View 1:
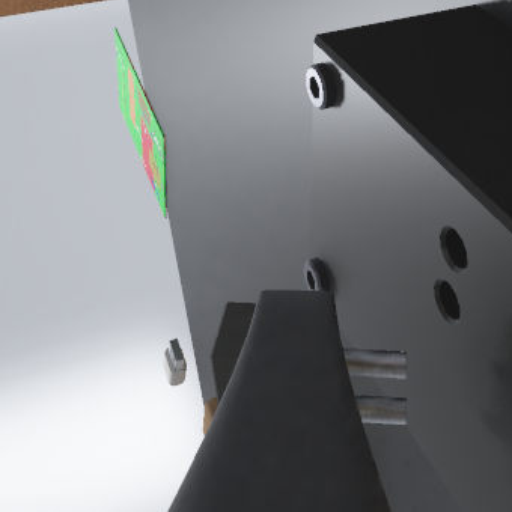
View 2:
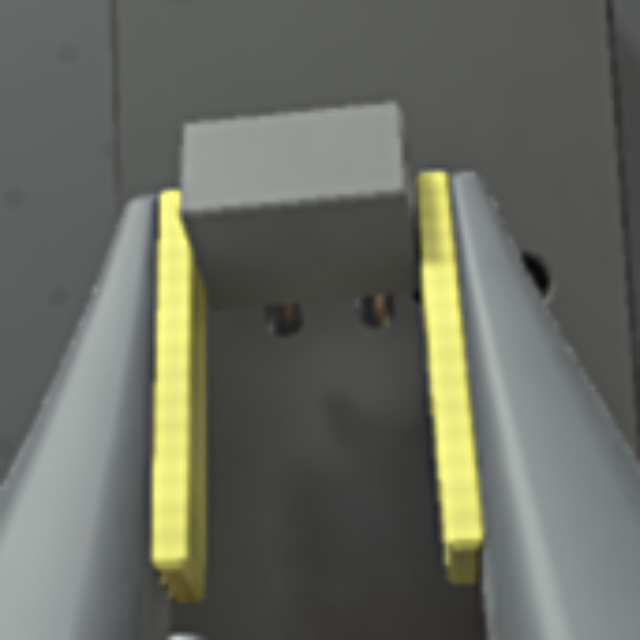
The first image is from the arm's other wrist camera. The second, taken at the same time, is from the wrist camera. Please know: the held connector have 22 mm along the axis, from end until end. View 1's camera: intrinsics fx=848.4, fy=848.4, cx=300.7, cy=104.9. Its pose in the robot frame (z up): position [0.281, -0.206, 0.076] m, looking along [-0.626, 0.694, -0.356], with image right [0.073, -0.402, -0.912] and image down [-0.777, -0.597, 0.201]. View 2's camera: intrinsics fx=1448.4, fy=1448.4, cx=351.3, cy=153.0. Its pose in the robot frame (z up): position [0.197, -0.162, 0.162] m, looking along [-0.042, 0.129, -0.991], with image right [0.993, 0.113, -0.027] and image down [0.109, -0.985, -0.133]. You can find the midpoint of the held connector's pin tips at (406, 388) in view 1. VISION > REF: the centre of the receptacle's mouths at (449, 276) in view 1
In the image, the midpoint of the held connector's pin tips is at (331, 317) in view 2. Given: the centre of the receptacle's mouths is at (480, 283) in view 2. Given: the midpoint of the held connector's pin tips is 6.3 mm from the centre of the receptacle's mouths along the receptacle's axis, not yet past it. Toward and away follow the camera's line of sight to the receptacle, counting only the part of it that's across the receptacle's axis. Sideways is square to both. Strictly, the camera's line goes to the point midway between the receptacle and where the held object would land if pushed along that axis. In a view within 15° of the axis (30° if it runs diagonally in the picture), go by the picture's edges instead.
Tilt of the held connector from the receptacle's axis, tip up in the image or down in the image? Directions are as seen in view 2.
down
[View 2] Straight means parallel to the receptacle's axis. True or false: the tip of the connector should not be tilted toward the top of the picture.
False
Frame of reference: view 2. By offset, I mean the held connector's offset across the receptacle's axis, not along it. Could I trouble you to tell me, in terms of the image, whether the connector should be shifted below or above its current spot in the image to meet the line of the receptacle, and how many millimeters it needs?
Above, 3.2 mm
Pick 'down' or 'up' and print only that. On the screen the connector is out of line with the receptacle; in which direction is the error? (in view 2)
down
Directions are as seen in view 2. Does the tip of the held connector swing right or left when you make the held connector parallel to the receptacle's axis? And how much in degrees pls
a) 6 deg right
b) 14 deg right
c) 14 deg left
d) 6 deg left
d
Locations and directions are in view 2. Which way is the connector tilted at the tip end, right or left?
Right
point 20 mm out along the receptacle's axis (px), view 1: (294, 326)
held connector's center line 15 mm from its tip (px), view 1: (283, 381)
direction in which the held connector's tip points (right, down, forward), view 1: [0.99, 0.01, -0.15]
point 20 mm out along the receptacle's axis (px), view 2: (496, 272)
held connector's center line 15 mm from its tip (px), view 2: (305, 214)
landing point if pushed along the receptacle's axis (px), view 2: (334, 318)
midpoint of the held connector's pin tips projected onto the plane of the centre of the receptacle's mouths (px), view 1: (450, 372)
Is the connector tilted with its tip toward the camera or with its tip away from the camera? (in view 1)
It's tilted 25° with its tip toward the camera.
